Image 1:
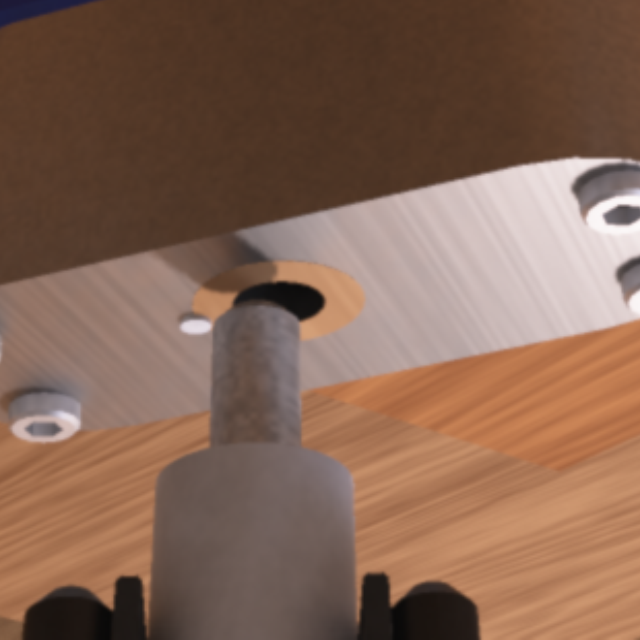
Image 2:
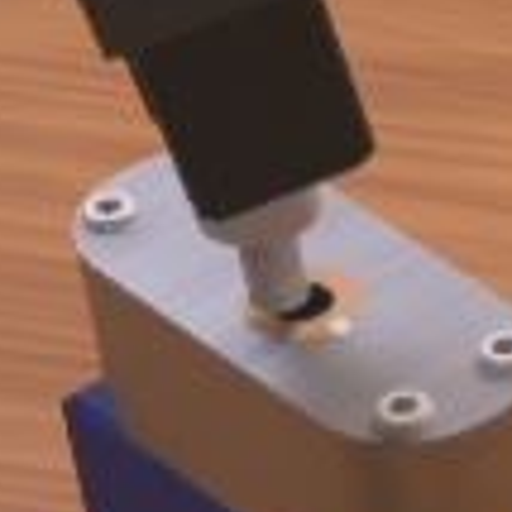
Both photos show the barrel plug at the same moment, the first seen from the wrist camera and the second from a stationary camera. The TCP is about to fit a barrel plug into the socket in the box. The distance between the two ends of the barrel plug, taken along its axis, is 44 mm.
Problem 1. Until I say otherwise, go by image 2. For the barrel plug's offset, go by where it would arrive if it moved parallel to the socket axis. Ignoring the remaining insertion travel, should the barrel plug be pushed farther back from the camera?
Yes.
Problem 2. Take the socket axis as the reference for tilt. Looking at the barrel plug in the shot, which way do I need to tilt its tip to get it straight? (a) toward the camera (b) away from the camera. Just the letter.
a
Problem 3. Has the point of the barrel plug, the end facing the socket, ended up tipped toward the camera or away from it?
Away from it
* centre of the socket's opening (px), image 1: [279, 303]
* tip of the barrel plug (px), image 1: [256, 315]
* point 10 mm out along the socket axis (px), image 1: [283, 453]
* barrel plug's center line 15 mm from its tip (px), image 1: [253, 554]
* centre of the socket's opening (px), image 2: [301, 302]
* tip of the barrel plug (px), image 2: [280, 301]
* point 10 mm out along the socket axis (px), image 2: [285, 215]
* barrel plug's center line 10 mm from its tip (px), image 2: [261, 215]
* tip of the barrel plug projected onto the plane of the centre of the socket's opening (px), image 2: [283, 317]
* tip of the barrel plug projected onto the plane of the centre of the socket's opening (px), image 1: [256, 288]
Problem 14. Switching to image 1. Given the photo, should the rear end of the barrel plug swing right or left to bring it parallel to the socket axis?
right
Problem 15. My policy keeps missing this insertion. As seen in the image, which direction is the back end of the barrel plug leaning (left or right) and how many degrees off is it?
Left, 2 degrees
